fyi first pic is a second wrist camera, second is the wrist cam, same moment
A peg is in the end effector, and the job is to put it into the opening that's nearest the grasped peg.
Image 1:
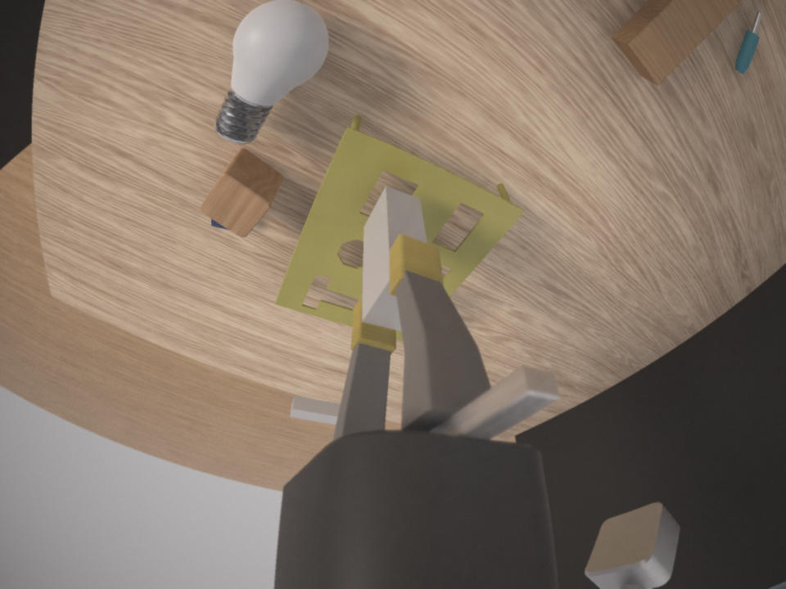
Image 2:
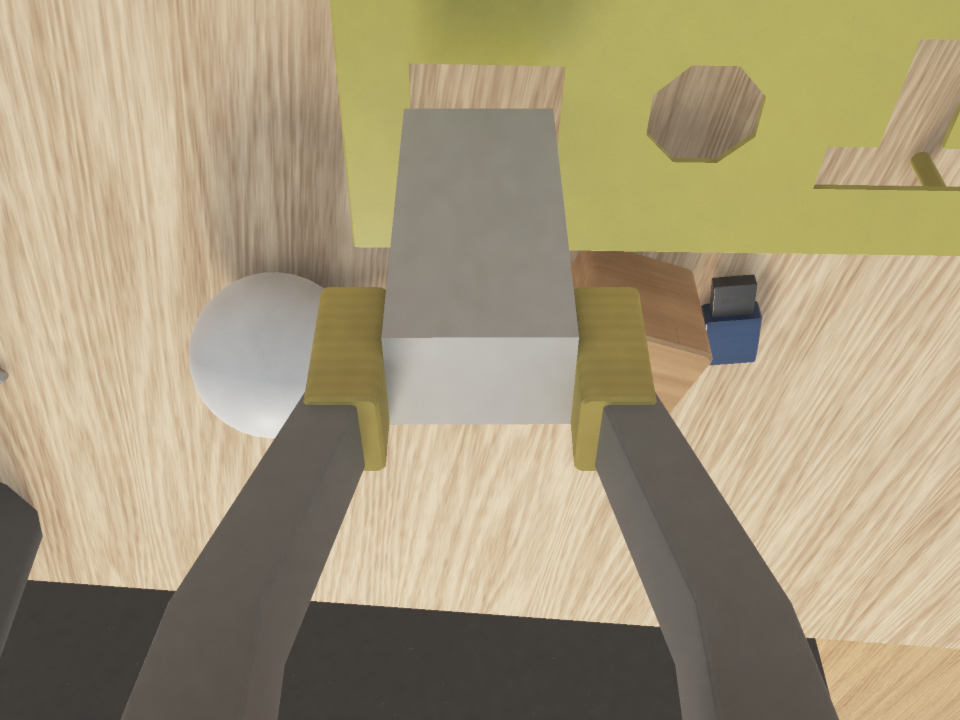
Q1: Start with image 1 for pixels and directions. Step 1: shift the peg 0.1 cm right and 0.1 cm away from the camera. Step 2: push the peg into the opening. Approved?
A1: Not yet. That move goes the wrong way. Shift the peg 0.1 cm left and 0.1 cm away from the camera. Then push it straight in.
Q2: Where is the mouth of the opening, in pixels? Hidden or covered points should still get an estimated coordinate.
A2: [388, 199]
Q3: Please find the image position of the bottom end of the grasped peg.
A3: [391, 213]
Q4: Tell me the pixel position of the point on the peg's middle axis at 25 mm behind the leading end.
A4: [393, 244]
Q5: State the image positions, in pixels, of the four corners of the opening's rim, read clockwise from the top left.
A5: [383, 169], [419, 185], [393, 226], [359, 213]
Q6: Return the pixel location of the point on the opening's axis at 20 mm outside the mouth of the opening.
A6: [388, 220]
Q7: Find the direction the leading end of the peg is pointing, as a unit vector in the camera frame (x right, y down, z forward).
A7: [-0.04, -0.75, 0.65]
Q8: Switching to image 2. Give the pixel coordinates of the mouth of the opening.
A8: [485, 112]
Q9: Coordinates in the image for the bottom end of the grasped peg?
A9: [478, 151]
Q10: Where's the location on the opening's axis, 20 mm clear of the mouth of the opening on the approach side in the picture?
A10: [486, 169]
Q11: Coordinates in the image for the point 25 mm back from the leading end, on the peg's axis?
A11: [479, 228]
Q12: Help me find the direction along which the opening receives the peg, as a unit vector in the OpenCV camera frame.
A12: [0.00, -0.73, 0.68]
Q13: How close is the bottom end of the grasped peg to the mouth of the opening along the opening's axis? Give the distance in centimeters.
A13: 1.5 cm
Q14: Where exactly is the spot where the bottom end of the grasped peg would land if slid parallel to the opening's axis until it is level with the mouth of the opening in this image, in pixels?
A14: [478, 109]
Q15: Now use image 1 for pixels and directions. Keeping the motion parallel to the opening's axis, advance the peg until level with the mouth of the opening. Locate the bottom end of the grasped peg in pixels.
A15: [390, 197]
